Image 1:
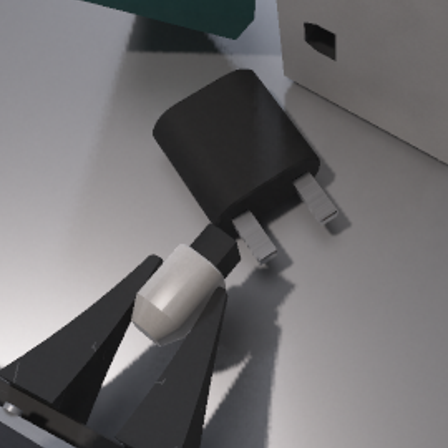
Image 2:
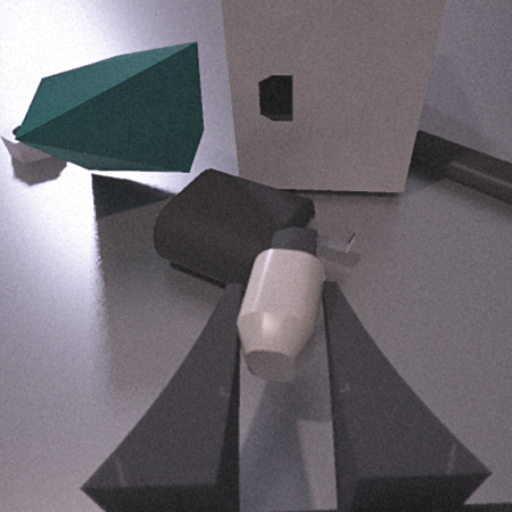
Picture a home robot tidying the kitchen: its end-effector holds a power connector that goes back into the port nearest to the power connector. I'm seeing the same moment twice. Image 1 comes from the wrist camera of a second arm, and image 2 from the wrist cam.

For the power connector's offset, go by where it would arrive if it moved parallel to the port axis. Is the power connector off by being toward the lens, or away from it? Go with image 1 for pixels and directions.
Away from the lens, 2.5 mm.
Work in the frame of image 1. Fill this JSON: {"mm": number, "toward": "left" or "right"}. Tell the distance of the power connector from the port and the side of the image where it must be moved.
{"mm": 11.0, "toward": "left"}
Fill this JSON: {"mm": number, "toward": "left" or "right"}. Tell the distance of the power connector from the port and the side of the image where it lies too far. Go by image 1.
{"mm": 11.0, "toward": "right"}
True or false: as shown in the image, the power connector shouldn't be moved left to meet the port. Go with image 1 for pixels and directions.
False
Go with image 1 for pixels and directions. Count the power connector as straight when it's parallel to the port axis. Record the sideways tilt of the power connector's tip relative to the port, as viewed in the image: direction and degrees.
Right, 6°
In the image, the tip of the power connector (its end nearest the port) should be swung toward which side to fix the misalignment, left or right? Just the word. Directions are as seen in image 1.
left
